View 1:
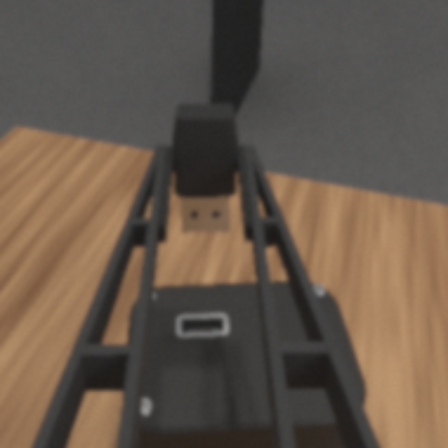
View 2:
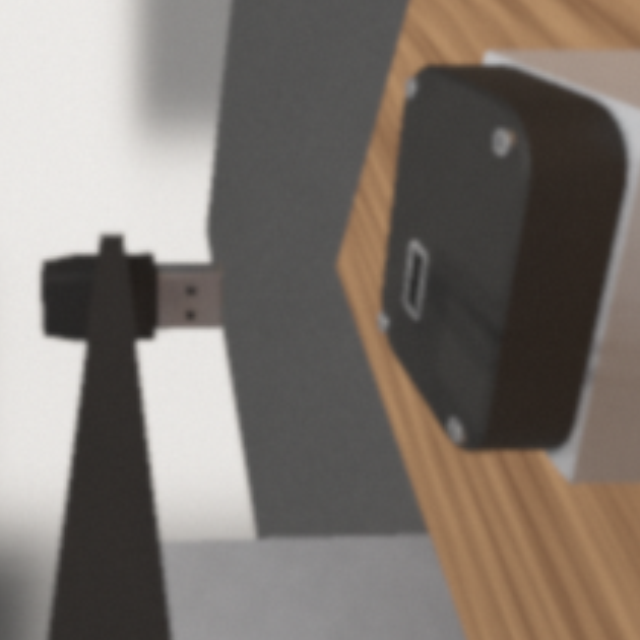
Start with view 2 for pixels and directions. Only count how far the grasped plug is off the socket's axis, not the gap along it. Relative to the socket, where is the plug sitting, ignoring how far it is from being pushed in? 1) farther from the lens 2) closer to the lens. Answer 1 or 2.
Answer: 2
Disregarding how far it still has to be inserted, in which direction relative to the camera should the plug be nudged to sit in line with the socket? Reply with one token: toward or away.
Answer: away
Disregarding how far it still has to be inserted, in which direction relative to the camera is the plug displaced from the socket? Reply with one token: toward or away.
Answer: toward
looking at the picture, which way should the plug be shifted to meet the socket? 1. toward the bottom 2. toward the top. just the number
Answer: 2
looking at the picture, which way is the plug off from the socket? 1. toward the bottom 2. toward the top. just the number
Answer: 1
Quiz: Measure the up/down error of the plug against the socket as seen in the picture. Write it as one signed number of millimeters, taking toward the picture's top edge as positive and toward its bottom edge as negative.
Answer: -2 mm
